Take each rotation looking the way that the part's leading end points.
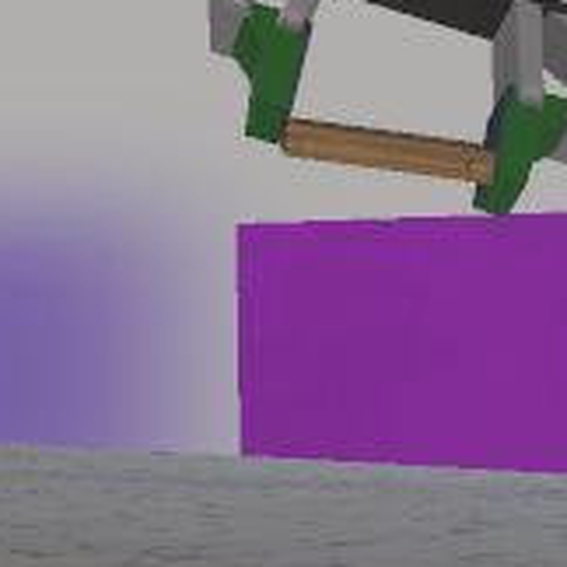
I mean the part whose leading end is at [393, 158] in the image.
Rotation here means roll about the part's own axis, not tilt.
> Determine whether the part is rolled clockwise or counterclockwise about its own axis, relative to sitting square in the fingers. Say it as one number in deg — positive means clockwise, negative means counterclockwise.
10
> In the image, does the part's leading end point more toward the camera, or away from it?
toward
